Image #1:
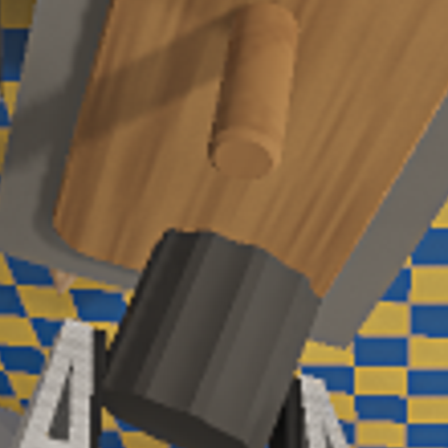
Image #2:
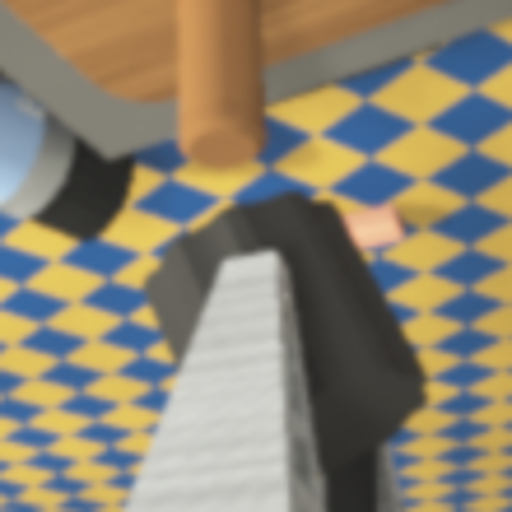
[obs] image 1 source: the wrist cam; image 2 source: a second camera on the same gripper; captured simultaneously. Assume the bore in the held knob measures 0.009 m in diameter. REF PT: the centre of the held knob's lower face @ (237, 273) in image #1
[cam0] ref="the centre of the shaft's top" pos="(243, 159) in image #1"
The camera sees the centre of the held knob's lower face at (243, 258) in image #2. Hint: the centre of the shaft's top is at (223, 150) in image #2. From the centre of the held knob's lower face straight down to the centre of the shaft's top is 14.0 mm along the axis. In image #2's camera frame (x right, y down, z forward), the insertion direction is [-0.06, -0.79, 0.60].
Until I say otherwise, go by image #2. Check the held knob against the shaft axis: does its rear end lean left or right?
Right
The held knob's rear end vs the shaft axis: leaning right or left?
Right
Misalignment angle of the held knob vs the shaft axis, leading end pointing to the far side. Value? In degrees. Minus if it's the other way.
1.1
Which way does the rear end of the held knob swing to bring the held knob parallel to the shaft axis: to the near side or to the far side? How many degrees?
Far side, 1.1°
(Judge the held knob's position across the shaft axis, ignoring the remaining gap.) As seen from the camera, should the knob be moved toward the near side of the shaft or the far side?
far
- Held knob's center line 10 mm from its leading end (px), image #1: (204, 353)
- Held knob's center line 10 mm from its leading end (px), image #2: (286, 348)
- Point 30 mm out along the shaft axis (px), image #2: (233, 435)
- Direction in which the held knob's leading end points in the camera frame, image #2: [-0.40, -0.72, 0.56]
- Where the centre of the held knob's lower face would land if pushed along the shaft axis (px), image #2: (238, 131)
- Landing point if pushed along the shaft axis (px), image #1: (253, 180)
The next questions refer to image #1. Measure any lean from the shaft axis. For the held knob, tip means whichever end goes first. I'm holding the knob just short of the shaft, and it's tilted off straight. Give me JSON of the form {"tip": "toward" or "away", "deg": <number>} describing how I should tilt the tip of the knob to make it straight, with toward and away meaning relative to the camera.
{"tip": "away", "deg": 16.8}
